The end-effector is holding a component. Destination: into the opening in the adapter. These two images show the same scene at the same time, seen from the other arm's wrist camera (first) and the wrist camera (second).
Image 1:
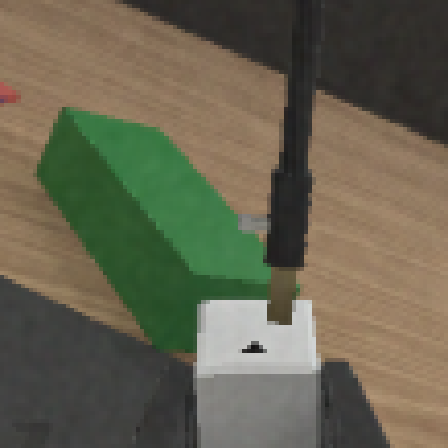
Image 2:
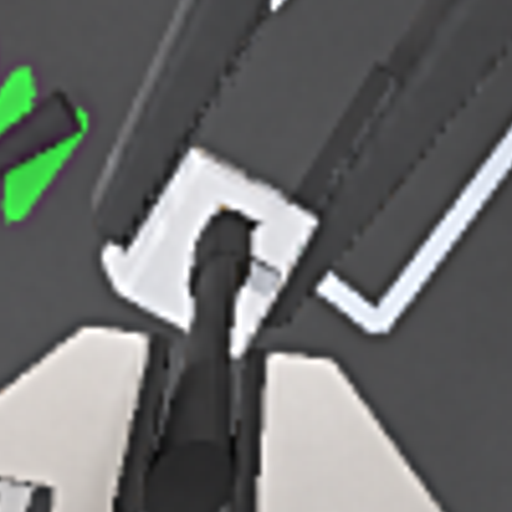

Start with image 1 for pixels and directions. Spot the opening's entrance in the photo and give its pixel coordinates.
(254, 349)
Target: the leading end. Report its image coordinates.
(278, 321)
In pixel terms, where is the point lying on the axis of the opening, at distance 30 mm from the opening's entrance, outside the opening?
(249, 156)
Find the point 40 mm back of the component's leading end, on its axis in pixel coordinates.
(306, 31)
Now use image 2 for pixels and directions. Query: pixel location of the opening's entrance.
(244, 224)
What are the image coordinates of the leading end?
(227, 215)
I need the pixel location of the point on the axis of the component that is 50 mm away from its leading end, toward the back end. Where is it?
(201, 396)
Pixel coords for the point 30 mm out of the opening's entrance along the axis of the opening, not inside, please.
(296, 273)
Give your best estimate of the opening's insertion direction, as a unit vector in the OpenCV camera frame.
[-0.19, -0.03, 0.98]
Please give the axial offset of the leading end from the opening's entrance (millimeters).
4.9 mm
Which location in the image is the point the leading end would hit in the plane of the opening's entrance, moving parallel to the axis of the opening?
(221, 208)
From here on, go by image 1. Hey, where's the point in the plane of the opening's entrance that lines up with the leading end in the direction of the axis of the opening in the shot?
(278, 350)
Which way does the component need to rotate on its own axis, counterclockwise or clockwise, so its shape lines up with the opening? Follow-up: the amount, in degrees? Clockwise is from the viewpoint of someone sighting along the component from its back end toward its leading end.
Hard to tell from this view: probably between 31° clockwise and 10° counterclockwise. I'd look again from closer, or from another side.
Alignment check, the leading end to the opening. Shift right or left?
left
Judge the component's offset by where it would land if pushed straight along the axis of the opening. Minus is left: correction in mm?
-3.6 mm
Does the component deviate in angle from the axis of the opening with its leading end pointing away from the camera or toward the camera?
toward
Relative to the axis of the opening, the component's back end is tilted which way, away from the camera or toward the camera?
away
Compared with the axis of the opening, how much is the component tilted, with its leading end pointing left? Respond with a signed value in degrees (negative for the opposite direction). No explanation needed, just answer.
6
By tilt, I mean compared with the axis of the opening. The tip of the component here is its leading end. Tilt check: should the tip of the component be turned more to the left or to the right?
right
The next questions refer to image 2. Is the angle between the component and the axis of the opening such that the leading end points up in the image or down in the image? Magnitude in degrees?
up, 9°
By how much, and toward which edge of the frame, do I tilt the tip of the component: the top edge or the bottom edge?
9° toward the bottom edge
